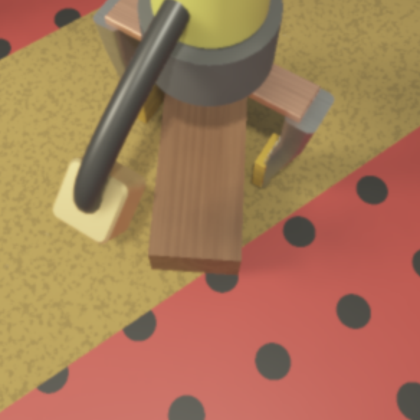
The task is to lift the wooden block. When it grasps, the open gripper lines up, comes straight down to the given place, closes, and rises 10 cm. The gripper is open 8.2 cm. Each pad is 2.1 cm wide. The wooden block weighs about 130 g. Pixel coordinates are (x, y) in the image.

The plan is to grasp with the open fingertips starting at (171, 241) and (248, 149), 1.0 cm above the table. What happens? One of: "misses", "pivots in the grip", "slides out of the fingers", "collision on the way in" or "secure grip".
collision on the way in
